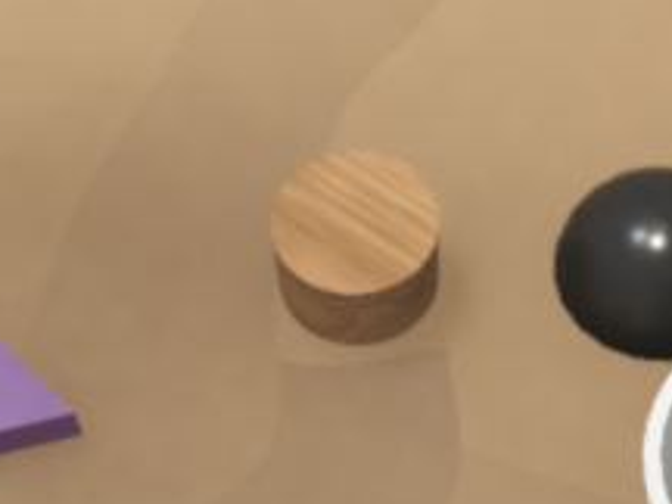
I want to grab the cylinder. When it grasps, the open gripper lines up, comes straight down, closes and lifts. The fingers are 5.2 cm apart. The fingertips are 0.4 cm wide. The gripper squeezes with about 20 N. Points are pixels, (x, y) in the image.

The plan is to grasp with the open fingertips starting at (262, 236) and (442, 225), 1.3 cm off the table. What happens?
It's held firmly, and lifts cleanly.
